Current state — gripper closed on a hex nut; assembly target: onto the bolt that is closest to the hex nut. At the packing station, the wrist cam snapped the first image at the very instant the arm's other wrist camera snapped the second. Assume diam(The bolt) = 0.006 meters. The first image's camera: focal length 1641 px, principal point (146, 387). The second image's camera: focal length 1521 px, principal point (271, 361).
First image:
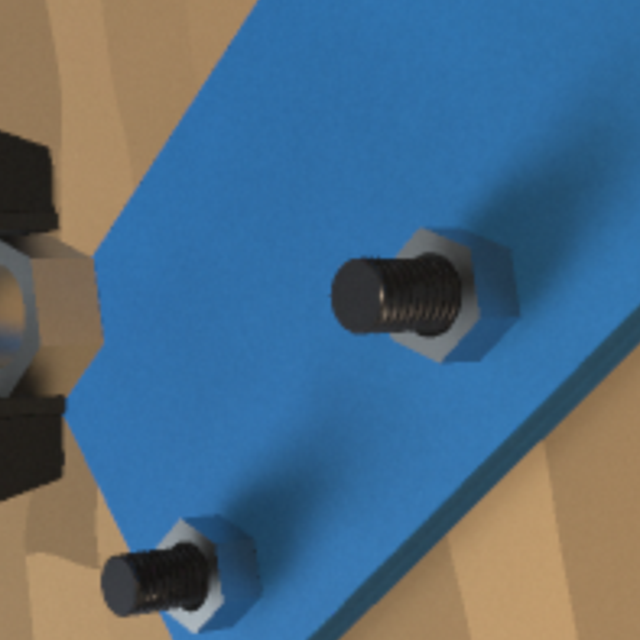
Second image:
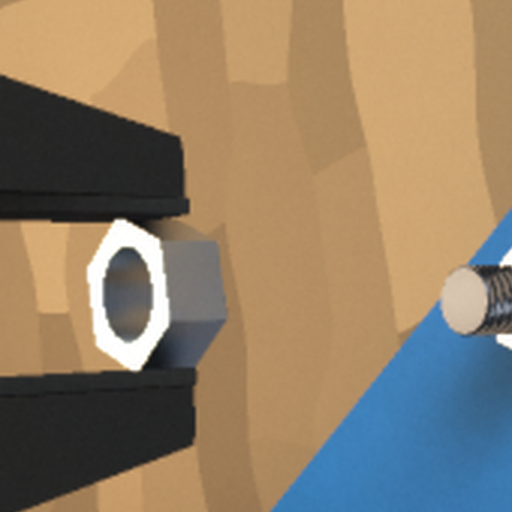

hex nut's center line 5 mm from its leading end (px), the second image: (128, 294)
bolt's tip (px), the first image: (355, 295)
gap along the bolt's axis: 27.4 mm
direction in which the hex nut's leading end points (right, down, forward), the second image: [0.79, -0.04, 0.61]
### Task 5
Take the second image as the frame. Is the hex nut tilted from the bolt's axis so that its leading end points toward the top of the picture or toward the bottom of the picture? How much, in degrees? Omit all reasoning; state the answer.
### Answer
0 deg
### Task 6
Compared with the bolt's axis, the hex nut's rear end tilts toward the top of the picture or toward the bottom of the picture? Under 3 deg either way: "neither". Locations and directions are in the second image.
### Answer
neither
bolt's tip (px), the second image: (463, 301)
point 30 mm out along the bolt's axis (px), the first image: (26, 299)
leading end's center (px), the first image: (60, 314)
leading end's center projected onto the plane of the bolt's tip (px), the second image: (461, 288)
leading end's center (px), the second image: (187, 293)
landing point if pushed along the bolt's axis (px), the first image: (357, 309)
